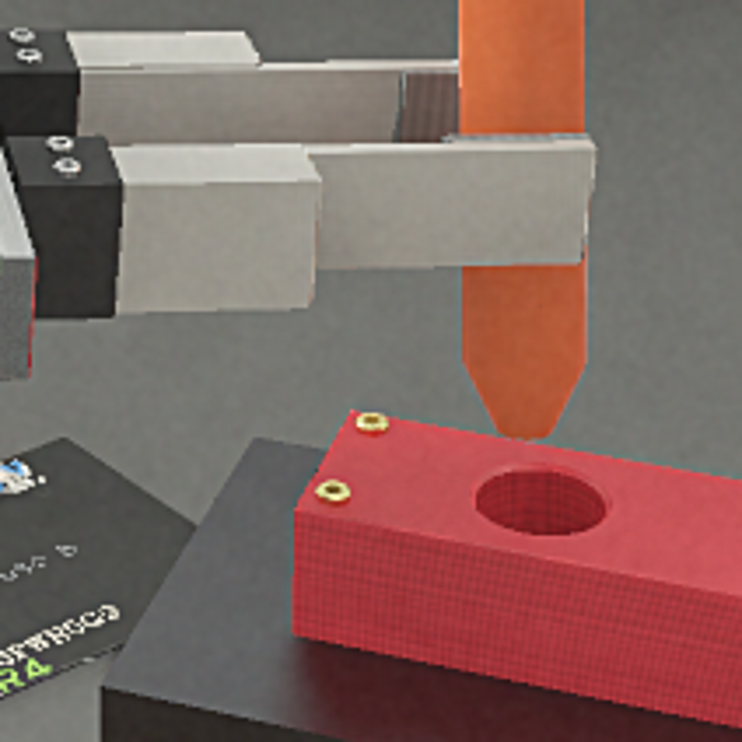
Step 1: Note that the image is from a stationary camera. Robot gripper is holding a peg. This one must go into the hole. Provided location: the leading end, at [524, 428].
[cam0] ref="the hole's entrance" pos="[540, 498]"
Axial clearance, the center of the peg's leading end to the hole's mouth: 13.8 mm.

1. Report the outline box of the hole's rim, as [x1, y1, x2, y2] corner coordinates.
[475, 465, 606, 533]
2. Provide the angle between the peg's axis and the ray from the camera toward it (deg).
67 degrees
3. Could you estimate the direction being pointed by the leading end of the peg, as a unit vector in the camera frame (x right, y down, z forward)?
[0.04, 0.98, 0.20]
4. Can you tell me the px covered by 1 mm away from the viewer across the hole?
3.0
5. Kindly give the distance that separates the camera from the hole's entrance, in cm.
57.2 cm
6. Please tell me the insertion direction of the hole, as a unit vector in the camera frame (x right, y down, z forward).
[0.03, 0.95, 0.31]
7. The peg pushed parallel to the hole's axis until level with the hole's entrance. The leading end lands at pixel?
[521, 498]
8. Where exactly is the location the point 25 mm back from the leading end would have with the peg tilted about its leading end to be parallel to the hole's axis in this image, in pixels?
[529, 299]
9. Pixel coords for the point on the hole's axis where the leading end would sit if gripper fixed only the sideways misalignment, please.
[543, 428]
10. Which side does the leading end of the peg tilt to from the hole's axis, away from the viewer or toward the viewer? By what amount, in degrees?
Toward, 6 degrees
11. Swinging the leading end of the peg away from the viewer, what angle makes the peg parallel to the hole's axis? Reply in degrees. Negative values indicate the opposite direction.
6
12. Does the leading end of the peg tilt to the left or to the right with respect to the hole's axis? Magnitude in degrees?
Right, 2 degrees
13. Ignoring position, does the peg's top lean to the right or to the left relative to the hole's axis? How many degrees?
Left, 2 degrees
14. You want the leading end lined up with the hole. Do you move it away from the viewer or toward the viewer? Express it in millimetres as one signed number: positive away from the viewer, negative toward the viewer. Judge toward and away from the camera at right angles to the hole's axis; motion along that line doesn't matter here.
0.7
